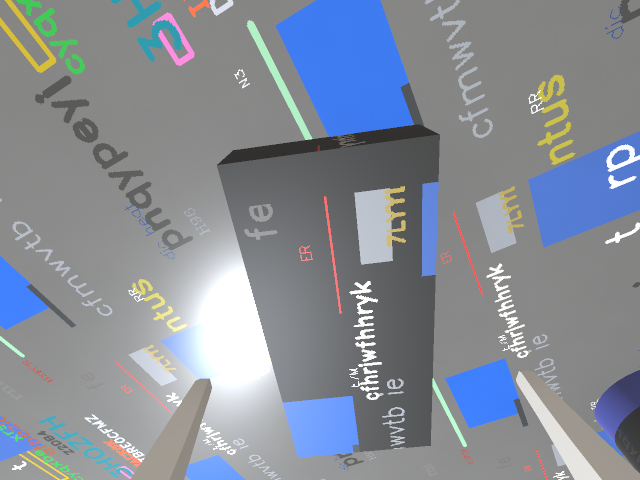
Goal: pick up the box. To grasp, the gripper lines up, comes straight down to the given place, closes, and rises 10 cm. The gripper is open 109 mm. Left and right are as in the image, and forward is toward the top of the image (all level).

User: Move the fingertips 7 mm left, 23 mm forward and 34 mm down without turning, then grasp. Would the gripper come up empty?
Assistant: No
